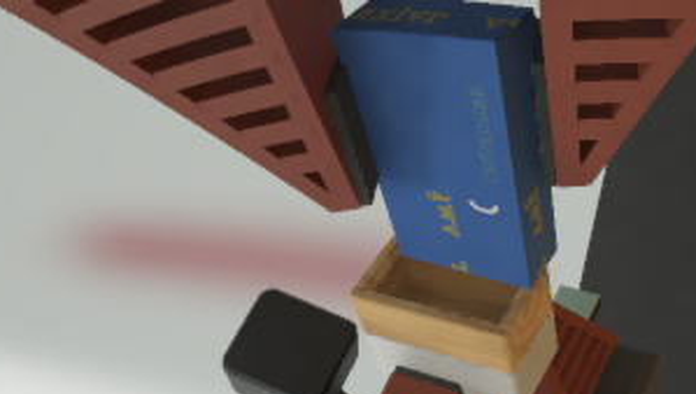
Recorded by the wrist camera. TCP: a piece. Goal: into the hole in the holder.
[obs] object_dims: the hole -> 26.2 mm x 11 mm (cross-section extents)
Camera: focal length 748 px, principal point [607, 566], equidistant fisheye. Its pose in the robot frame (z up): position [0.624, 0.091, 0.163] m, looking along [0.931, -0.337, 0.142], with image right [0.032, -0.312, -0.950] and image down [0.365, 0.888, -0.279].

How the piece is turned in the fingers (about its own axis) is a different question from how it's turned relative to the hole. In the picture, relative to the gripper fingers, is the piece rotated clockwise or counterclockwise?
It's rotated clockwise.

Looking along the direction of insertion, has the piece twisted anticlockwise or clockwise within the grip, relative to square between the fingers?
clockwise

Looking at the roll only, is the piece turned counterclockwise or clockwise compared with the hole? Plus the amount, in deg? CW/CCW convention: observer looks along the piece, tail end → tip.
1° clockwise

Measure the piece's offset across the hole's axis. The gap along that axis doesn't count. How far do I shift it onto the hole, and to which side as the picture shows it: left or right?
6.7 mm to the left

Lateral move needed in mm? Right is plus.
-6.7 mm

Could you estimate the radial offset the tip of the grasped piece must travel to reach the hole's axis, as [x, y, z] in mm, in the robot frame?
[-0.1, 2.7, 6.2]

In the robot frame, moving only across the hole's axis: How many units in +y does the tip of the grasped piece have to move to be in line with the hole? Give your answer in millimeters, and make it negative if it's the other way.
2.7

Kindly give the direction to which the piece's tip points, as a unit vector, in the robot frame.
[1.00, 0.00, 0.02]

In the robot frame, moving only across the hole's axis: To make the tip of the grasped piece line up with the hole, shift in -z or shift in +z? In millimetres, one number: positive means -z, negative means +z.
-6.2

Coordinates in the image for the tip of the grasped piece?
[478, 252]

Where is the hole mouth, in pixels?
[445, 280]

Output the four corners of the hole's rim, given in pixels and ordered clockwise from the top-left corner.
[400, 245], [524, 275], [496, 319], [370, 286]

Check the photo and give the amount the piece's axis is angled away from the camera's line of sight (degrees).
46

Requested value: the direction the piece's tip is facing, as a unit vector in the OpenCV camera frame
[0.02, 0.36, 0.93]

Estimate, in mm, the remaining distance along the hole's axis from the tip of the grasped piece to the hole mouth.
5.9 mm

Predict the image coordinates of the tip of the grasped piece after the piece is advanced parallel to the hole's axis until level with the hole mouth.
[483, 275]

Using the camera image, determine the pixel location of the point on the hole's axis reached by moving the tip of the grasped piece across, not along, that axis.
[439, 257]
